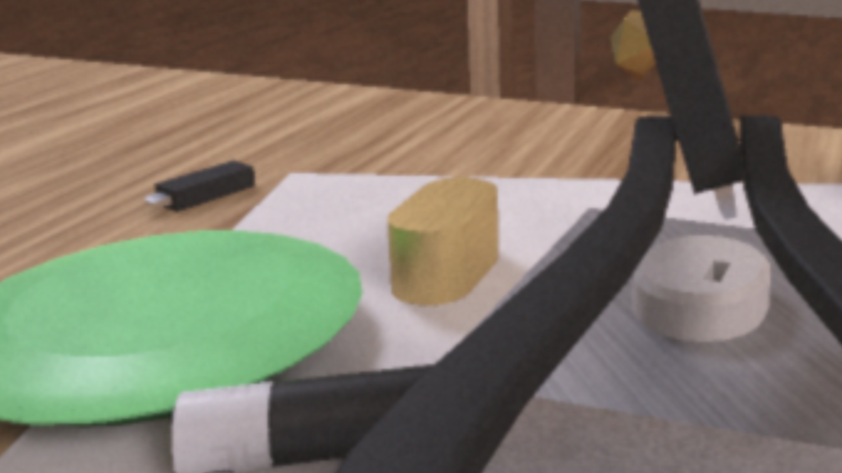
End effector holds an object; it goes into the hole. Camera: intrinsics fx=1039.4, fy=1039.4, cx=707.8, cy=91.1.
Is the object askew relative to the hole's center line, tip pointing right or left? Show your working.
Tip at [730, 214]
30 mm back along its center line: [677, 26]
If it were straight, that would be at [738, 22]
The difference has a component of 62.0 px left
At about 6.78 px/mm, that's 62.0 / 6.78 = 9.1 mm
Its top leans asin(9.1 / 30) = 18° that way, so its tip points right
Answer: Right

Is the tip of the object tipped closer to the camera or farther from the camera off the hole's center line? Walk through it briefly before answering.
If it were straight, the object would be seen about 68° from end-on
It's seen about 74° from end-on
Its top leans 74 - 68 = 6° farther from the camera, so its tip points closer to the camera
Answer: Closer

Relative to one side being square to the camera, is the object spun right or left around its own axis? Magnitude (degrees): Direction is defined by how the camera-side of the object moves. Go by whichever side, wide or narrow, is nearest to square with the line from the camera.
4° left

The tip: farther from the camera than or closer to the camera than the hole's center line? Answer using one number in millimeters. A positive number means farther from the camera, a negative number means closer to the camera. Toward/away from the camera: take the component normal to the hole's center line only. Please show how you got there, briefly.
Tip at [730, 214], hole at [717, 271]
Gap along the axis ≈ 9.2 mm
Pushed straight in, it lands at [728, 269]
Its miss has a component of 2.6 px farther from the camera
Scale that way ≈ 2.8 px/mm
Offset = 2.6 / 2.8 = 0.9 mm
Answer: 0.9

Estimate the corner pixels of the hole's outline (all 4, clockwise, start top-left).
[713, 260], [731, 262], [720, 282], [702, 279]

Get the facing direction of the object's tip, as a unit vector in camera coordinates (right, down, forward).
[0.27, 0.95, 0.16]

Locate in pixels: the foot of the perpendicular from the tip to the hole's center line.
[719, 216]
